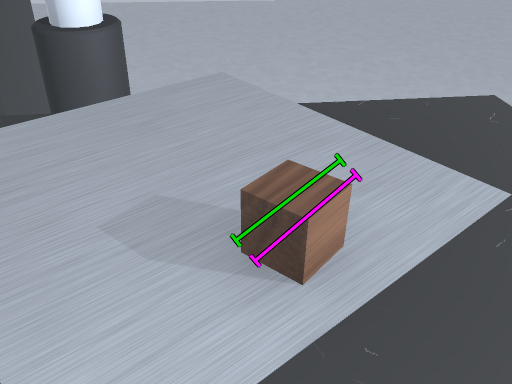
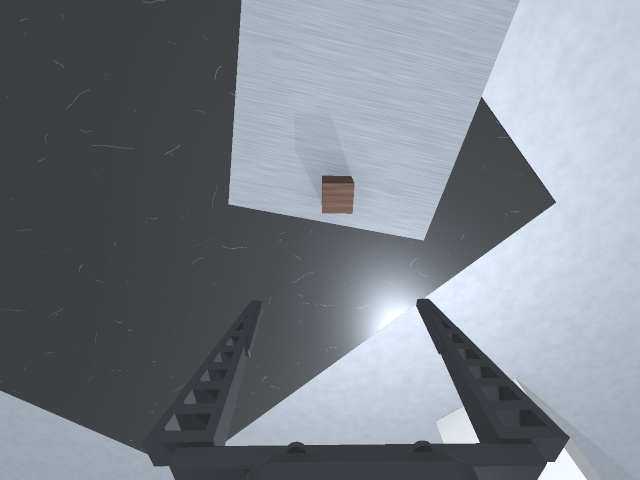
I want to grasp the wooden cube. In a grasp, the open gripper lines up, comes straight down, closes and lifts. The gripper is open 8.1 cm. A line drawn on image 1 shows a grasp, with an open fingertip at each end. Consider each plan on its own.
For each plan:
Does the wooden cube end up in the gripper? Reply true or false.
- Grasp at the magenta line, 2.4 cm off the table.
true
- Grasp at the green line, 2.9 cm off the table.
true
